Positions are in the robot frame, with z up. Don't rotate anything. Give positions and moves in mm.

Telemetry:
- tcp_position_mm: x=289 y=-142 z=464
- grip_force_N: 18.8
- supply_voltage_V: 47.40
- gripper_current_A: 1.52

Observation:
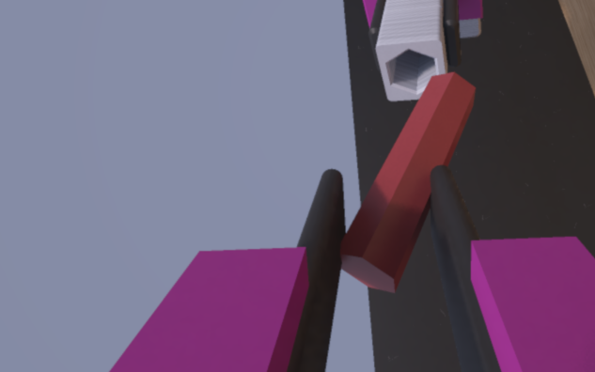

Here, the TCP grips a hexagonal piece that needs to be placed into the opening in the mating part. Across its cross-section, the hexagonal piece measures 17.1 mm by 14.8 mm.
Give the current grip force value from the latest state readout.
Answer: 18.8 N
